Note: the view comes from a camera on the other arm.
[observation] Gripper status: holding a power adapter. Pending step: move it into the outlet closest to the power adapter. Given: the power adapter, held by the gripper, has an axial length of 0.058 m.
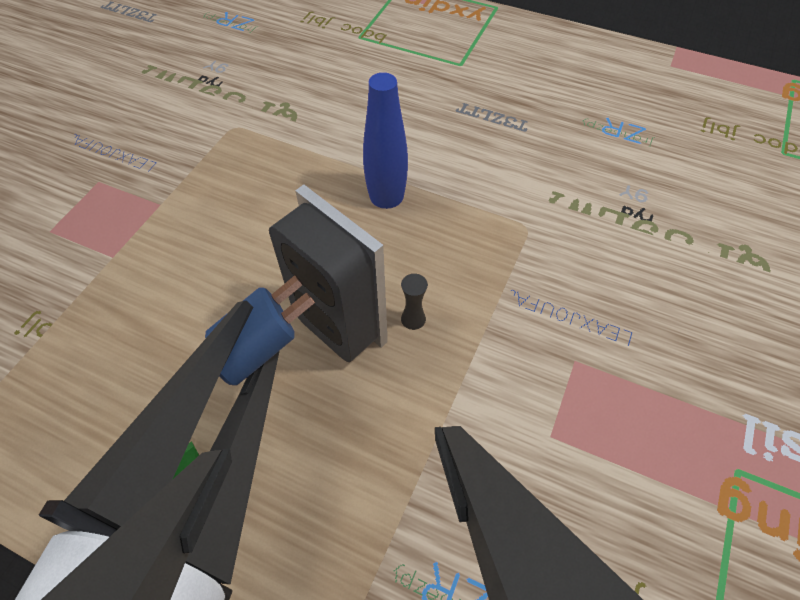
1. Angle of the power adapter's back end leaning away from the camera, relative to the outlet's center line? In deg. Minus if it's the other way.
20
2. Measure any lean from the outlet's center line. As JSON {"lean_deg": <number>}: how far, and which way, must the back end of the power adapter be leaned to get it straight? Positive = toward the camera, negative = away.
{"lean_deg": 20}
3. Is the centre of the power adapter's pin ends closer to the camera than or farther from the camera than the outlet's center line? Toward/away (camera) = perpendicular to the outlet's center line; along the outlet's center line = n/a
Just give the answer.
closer
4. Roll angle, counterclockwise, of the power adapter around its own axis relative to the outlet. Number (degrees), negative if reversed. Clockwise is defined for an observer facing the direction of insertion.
30
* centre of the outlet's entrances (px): [307, 275]
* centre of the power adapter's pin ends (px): [304, 288]
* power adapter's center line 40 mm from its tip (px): [244, 337]
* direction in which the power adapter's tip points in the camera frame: [0.77, -0.64, 0.04]
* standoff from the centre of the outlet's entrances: 9.0 mm
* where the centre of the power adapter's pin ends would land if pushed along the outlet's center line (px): [317, 277]
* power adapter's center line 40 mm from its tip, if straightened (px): [243, 337]
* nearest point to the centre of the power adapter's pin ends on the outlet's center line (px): [294, 285]
